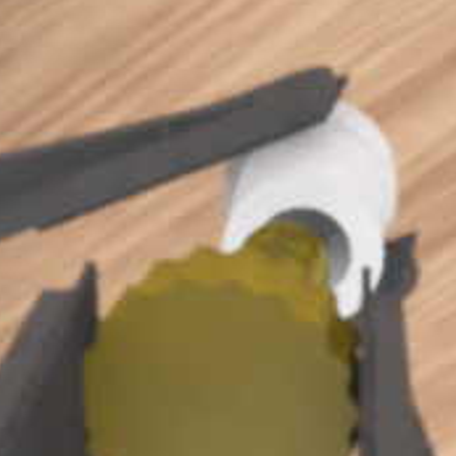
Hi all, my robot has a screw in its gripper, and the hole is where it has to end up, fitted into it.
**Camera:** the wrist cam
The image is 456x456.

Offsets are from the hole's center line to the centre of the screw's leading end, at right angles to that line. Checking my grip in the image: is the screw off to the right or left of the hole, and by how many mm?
Left, 1.5 mm
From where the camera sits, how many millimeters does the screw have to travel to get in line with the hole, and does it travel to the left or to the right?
1.5 mm, to the right
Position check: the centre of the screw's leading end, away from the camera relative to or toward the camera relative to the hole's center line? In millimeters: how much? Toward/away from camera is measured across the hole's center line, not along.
Toward, 2.1 mm
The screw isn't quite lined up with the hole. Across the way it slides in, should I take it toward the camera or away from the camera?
away
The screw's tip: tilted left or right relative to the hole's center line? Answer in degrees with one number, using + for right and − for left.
6.0
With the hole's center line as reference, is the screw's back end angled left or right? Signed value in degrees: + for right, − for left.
-6.0
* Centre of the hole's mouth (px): x=302, y=253
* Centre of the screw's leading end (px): x=284, y=263
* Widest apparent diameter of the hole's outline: 99 px
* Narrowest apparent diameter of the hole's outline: 93 px
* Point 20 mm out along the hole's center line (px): x=293, y=337
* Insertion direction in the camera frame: [0.02, -0.40, 0.91]
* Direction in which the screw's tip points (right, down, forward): [0.12, -0.40, 0.91]
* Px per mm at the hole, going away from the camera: 10.5
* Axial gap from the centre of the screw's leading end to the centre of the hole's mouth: 8.9 mm
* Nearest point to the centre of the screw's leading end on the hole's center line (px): x=298, y=288
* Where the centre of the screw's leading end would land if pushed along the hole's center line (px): x=289, y=230
